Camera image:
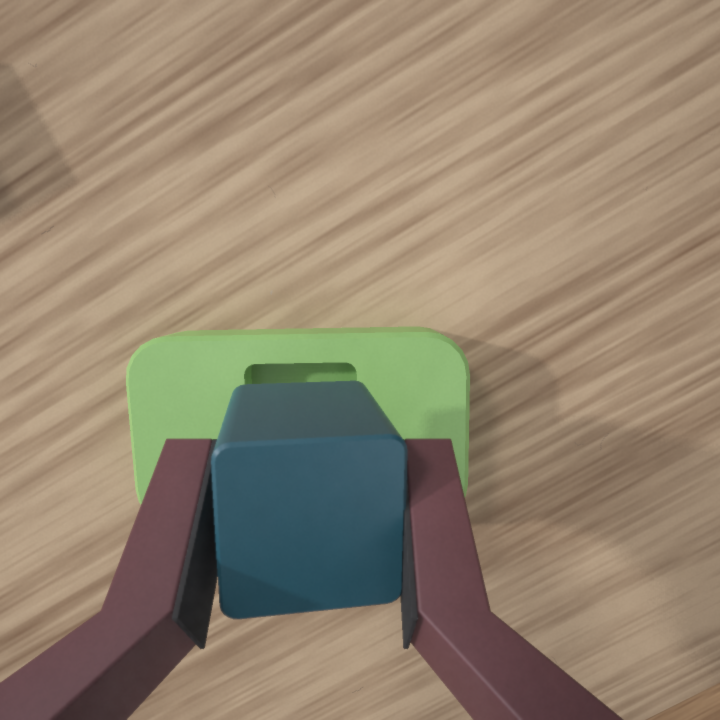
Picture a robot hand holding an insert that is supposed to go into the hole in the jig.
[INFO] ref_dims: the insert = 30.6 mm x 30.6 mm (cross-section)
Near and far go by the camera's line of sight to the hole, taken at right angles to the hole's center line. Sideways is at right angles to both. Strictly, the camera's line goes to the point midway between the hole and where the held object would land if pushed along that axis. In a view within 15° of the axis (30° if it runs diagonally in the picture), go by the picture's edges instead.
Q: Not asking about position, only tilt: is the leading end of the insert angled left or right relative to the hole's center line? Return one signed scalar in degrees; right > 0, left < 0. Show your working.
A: Leading end at [301, 445]
30 mm back along its center line: [310, 507]
If it were straight, that would be at [283, 501]
The difference has a component of 28.2 px right
At about 5.75 px/mm, that's 28.2 / 5.75 = 4.9 mm
Its rear end leans asin(4.9 / 30) = 9° that way, so its leading end points left
So: -9
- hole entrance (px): [301, 418]
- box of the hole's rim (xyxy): [243, 362, 358, 472]
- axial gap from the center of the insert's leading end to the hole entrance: 23.8 mm
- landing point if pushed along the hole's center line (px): [310, 418]
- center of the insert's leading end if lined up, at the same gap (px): [290, 445]
